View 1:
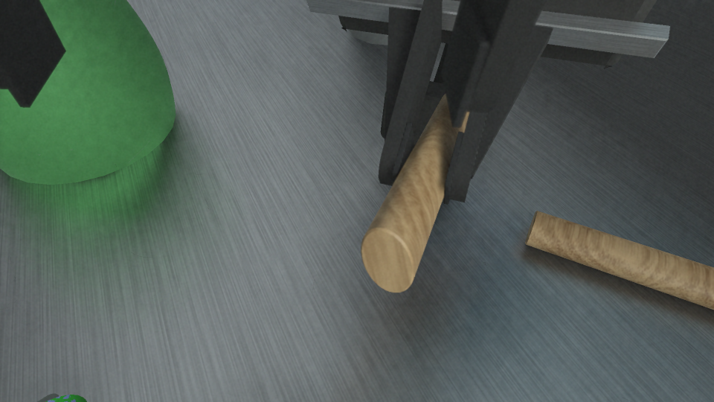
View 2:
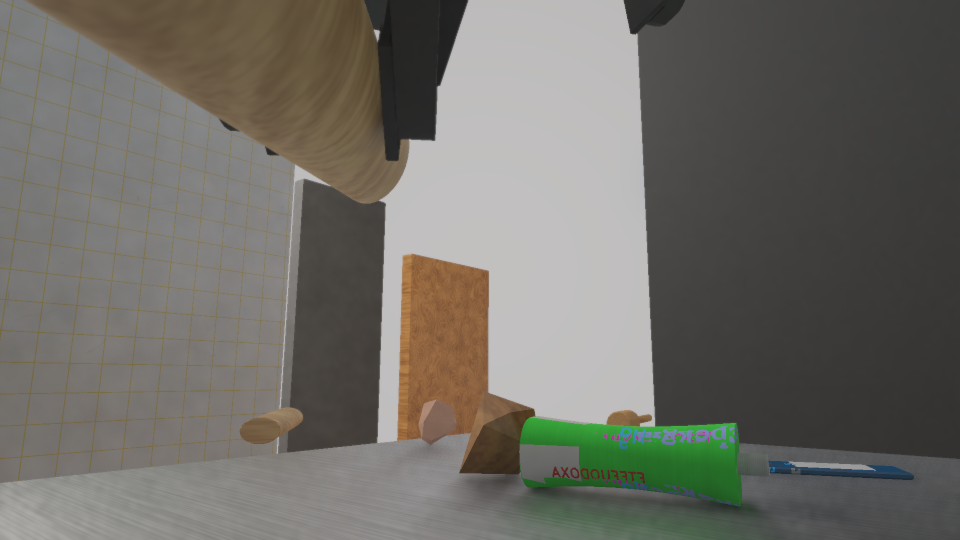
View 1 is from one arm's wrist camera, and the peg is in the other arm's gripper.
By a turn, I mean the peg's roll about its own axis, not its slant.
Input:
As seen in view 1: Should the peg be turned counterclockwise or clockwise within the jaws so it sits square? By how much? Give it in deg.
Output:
17° clockwise

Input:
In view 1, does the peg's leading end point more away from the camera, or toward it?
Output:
toward

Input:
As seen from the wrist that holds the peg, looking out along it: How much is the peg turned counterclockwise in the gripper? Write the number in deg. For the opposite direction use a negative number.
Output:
-17
